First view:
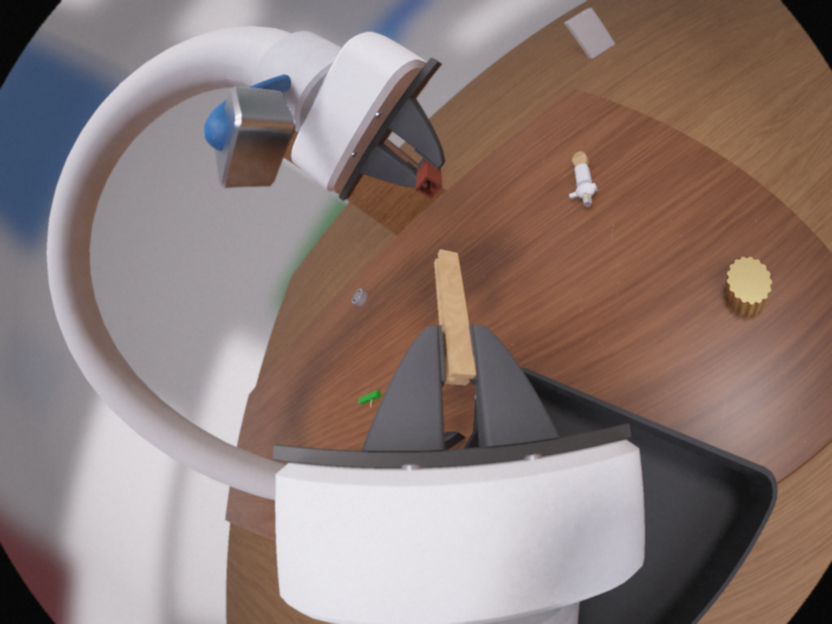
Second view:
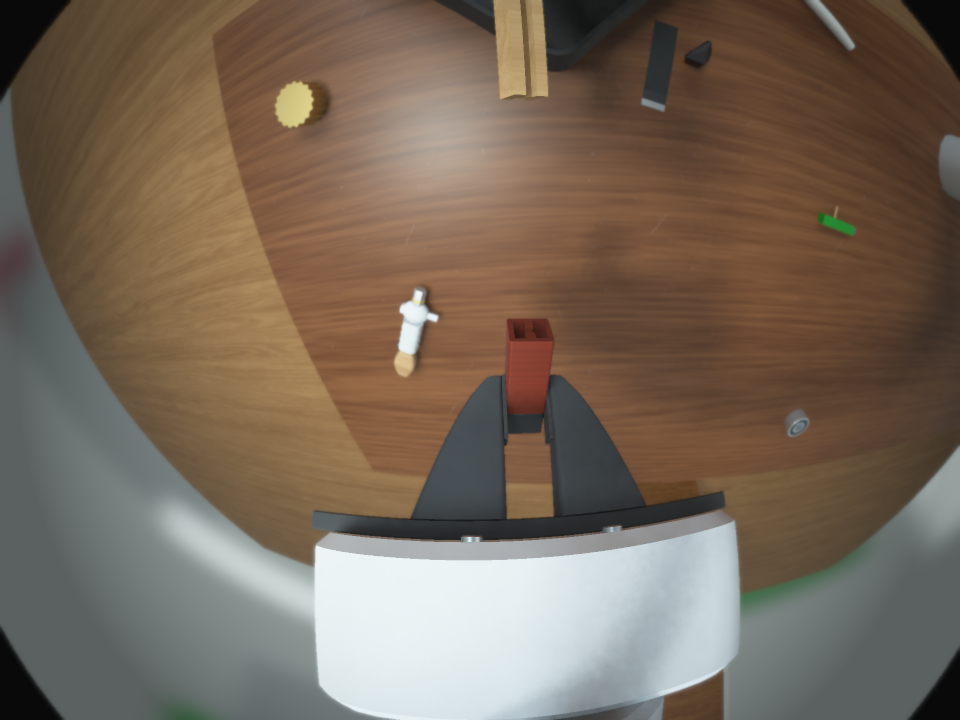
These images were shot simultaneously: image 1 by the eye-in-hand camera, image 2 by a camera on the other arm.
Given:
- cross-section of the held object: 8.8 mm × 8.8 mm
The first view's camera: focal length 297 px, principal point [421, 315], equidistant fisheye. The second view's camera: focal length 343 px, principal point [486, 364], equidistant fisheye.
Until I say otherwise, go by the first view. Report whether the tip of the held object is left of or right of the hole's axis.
Right
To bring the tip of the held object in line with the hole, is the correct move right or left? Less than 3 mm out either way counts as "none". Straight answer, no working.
Left
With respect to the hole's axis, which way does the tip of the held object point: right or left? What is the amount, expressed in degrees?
3° left
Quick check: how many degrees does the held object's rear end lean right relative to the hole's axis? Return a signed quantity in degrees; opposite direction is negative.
3
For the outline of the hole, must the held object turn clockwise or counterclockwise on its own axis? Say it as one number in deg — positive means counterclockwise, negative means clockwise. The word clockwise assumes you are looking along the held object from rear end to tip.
-19
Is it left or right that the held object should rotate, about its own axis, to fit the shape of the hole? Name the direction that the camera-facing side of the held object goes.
Right
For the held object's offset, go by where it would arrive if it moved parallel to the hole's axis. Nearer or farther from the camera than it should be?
farther
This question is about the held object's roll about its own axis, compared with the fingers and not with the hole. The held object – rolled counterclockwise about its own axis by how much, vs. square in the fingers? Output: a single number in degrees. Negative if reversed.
-16
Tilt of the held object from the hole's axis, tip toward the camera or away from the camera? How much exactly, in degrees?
1° away
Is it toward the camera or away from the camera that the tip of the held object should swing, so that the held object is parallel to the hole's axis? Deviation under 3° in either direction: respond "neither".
neither
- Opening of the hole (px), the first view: [428, 187]
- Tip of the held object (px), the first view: [445, 257]
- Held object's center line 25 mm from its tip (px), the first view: [450, 297]
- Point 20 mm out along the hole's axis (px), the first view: [428, 204]
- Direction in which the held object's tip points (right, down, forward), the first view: [-0.03, -0.80, 0.60]
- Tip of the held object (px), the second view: [523, 97]
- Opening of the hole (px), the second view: [529, 329]
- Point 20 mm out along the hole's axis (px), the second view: [534, 264]
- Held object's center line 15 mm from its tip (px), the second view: [520, 44]
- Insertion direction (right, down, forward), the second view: [0.00, 0.79, 0.61]
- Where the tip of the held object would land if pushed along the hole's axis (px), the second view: [516, 315]
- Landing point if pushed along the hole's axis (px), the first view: [442, 191]
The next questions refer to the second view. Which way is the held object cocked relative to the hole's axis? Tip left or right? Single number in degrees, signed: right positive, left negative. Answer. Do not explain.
3
